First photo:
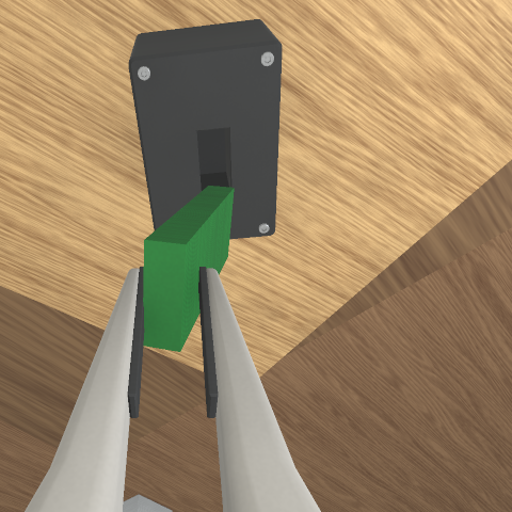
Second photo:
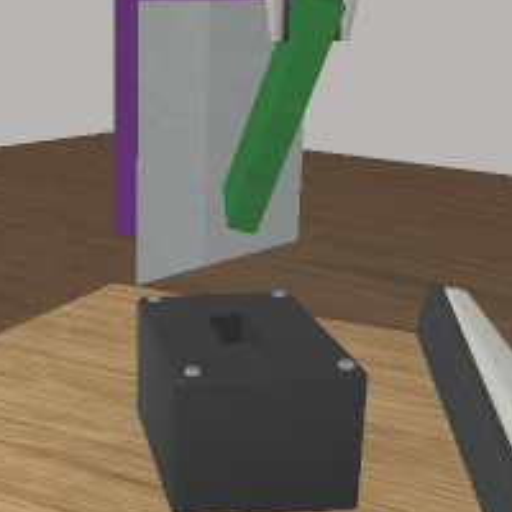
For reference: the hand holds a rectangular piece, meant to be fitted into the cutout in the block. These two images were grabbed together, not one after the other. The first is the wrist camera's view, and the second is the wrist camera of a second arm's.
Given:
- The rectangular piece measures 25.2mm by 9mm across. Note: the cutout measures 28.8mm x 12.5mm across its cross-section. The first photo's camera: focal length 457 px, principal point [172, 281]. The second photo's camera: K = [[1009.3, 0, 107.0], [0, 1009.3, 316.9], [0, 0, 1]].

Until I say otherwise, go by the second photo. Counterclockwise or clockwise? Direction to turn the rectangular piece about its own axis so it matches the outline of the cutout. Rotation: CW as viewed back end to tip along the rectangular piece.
counterclockwise

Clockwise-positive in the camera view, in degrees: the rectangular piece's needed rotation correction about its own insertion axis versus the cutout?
-6°

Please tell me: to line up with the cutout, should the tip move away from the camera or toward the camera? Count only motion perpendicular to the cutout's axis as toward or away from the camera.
toward

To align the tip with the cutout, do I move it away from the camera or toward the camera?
toward

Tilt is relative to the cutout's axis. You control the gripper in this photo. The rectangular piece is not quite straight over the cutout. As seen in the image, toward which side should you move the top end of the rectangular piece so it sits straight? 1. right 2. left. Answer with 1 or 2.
2

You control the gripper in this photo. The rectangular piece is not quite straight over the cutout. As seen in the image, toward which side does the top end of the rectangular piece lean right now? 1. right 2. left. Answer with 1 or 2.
1

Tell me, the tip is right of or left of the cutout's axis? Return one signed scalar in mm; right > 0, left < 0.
0

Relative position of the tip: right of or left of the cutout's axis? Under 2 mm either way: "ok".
ok

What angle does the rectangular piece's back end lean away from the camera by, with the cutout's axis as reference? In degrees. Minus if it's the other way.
-16

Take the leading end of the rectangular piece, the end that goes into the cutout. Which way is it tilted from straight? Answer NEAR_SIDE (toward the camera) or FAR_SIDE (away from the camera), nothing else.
FAR_SIDE
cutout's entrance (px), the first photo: [214, 164]
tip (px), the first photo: [218, 222]
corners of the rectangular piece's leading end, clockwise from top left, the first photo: [208, 185], [234, 187], [228, 256], [203, 254]
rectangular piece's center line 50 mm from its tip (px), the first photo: [185, 266]
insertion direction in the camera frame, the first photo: [0.00, -0.63, 0.78]
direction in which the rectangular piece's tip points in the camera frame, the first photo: [0.26, -0.35, 0.90]
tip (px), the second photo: [238, 210]
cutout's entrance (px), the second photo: [233, 327]
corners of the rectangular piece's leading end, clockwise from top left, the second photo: [222, 188], [249, 195], [255, 234], [227, 227]
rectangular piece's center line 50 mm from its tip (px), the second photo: [295, 61]
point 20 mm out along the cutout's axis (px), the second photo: [235, 266]
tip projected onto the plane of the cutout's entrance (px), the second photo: [234, 322]
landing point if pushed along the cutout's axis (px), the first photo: [211, 176]

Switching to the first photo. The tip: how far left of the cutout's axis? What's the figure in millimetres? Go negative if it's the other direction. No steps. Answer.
+2

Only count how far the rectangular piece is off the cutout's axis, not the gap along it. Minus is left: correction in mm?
2 mm

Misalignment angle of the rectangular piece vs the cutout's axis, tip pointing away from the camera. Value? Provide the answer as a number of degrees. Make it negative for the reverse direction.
+20

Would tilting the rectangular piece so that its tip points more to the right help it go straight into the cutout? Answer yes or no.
no
